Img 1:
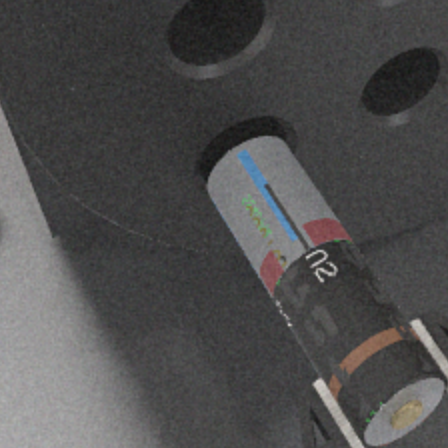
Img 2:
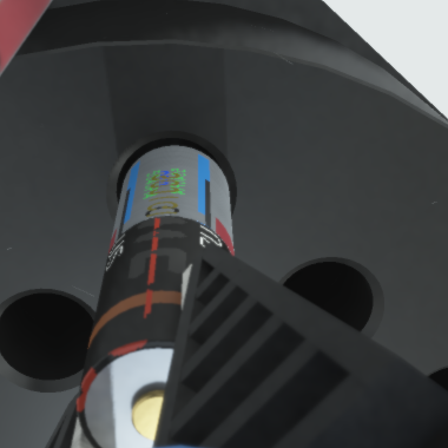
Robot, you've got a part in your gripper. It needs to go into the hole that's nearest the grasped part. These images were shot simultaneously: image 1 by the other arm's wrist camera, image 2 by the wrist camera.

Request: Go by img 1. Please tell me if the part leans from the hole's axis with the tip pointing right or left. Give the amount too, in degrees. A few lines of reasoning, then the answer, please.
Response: Tip at (247, 168)
50 mm back along its center line: (354, 334)
If it were straight, that would be at (340, 337)
The difference has a component of 14.2 px right
At about 4.94 px/mm, that's 14.2 / 4.94 = 2.9 mm
Its tail end leans asin(2.9 / 50) = 3° that way, so its tip points left
Final answer: left, 3°
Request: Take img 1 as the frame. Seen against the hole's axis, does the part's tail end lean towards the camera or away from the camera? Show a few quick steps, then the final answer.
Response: If it were straight, the part would be seen about 52° from end-on
It's seen about 55° from end-on
Its tail end leans 55 - 52 = 3° away from the camera, so its tip points towards the camera
Final answer: away
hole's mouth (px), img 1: (246, 157)
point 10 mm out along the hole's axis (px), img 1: (263, 187)
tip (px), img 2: (175, 196)
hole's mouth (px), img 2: (171, 194)
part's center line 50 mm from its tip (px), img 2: (167, 329)
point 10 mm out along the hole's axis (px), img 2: (174, 213)
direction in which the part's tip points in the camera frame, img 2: [0.00, -0.51, 0.86]
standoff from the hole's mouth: 3.1 mm
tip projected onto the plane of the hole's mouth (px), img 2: (174, 191)
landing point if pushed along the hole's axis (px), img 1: (242, 159)
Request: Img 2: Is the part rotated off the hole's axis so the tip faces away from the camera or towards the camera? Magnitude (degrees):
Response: towards, 1°
